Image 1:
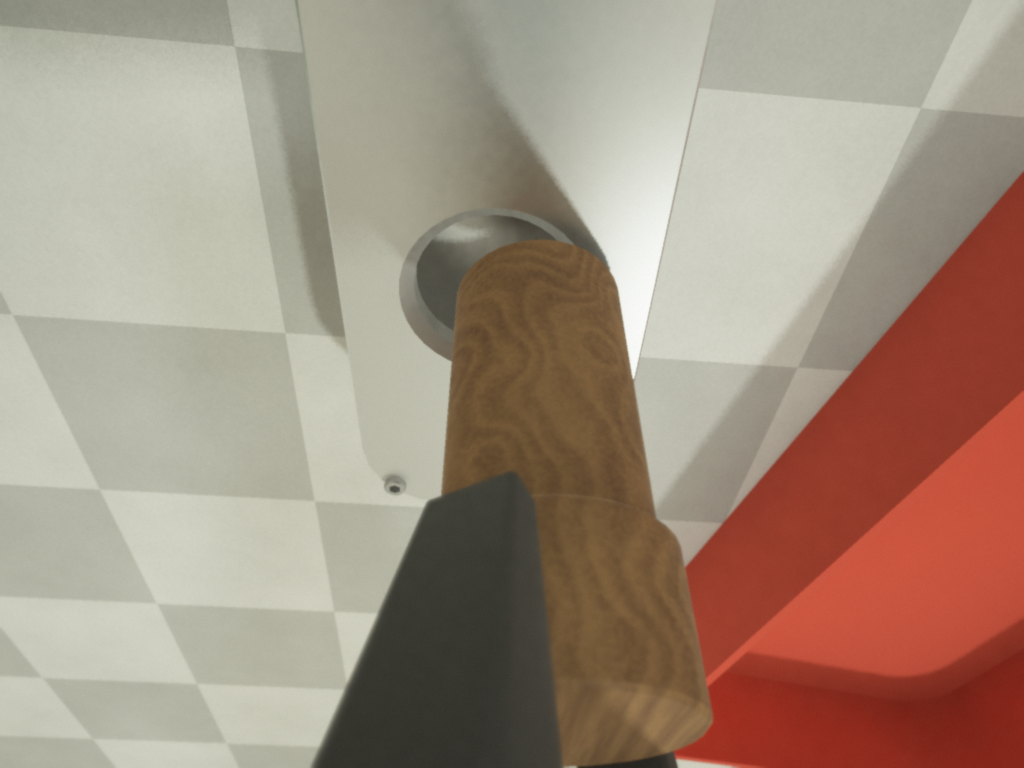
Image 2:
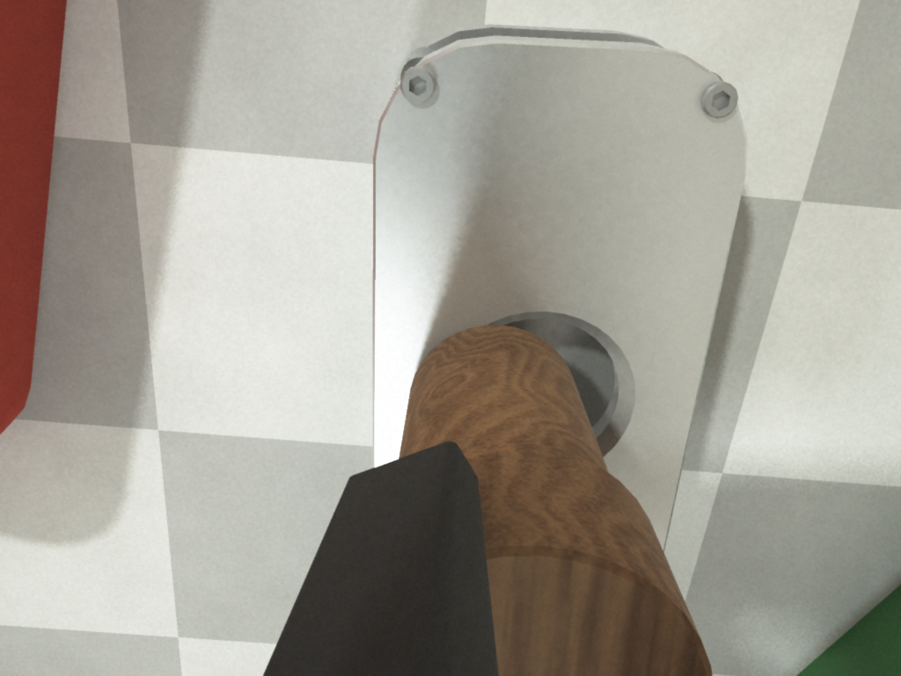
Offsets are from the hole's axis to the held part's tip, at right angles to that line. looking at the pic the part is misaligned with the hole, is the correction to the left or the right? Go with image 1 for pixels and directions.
to the left
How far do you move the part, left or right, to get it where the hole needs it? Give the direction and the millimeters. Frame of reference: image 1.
6.4 mm left
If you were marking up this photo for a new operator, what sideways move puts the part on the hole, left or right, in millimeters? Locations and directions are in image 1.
Left, 6.4 mm
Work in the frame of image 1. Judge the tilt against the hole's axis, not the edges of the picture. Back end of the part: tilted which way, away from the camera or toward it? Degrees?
Away from the camera, 8°
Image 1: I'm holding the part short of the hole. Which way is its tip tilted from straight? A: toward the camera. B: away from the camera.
A
